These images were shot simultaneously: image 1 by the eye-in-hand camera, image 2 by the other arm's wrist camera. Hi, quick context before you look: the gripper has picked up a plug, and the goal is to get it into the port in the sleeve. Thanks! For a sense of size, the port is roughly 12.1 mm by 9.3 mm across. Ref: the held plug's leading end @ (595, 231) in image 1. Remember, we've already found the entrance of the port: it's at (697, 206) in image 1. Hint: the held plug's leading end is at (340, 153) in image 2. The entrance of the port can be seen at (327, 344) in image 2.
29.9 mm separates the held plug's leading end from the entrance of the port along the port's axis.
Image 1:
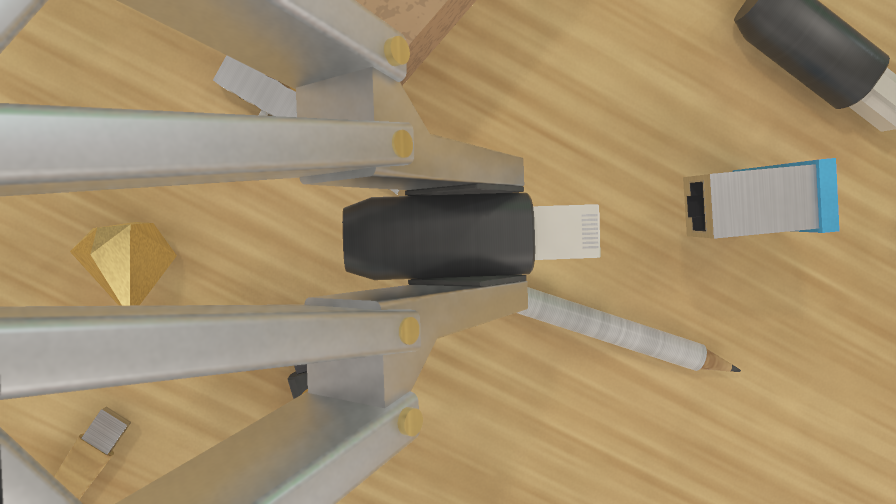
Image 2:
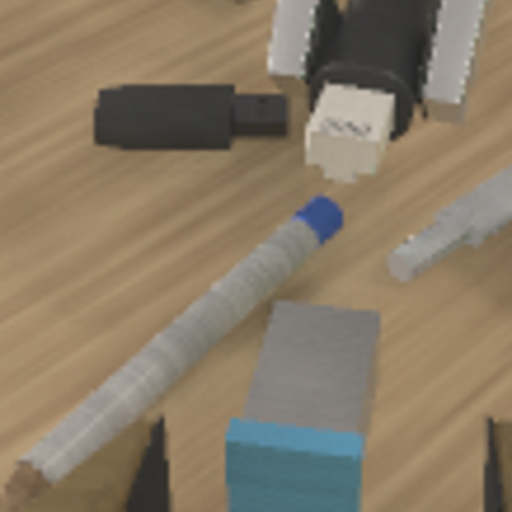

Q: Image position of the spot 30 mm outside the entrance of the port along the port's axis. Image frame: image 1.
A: (578, 217)
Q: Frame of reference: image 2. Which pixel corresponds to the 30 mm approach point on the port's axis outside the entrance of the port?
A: (356, 224)
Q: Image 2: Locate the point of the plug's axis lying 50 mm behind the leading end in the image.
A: (396, 11)
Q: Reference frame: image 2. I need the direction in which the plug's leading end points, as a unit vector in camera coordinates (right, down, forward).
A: [-0.17, 0.58, -0.79]
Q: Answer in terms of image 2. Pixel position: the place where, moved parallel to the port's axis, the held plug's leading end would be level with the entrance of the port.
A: (308, 269)
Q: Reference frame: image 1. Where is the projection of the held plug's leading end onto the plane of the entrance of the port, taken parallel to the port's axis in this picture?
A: (726, 218)
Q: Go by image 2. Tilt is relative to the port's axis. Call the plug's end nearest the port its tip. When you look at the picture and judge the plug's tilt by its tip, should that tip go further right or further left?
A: The tip should go further right.
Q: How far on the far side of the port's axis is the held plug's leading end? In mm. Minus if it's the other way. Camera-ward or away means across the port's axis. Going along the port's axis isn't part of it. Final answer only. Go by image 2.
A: -13
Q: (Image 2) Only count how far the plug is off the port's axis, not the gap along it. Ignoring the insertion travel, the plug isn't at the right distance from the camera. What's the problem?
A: It's too close to the camera.
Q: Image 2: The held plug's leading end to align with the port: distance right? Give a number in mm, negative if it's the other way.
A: 5
